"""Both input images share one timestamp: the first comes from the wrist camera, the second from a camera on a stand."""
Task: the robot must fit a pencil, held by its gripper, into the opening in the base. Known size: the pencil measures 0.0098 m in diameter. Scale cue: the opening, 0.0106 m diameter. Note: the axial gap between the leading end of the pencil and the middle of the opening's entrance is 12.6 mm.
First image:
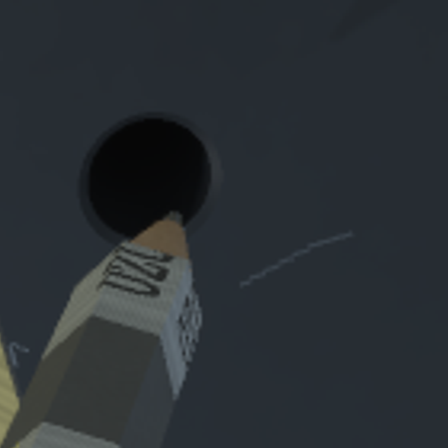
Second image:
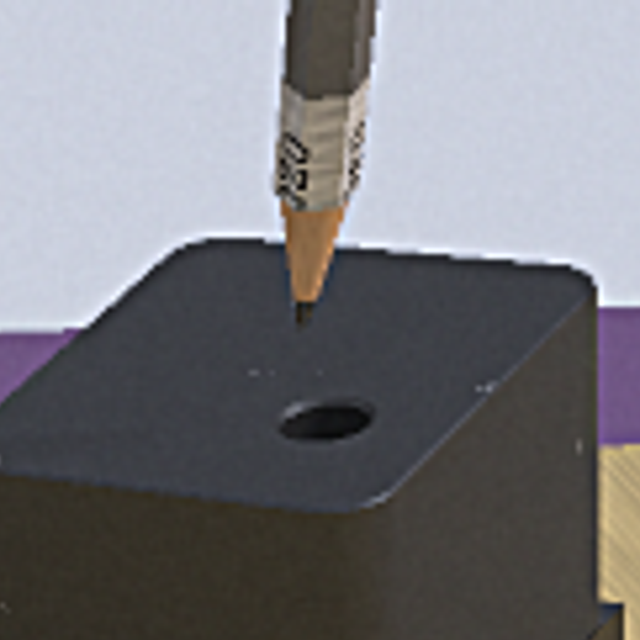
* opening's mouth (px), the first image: (149, 183)
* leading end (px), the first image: (174, 217)
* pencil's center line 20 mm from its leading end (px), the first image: (137, 307)
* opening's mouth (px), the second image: (325, 418)
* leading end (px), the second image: (302, 327)
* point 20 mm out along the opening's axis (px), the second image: (316, 265)
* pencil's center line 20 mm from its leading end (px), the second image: (315, 183)
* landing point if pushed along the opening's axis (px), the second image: (308, 423)
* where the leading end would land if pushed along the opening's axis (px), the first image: (162, 161)
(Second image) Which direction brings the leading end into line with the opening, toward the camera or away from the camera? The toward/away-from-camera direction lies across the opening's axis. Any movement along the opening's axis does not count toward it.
away
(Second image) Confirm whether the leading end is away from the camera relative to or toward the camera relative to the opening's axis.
toward
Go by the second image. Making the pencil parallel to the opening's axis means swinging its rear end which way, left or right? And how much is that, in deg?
7° left
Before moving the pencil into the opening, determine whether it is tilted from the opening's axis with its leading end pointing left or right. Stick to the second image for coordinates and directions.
left
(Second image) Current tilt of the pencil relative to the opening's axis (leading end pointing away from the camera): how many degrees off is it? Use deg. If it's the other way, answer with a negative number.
11
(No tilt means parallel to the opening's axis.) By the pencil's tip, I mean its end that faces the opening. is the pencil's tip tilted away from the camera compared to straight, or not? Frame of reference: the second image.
yes
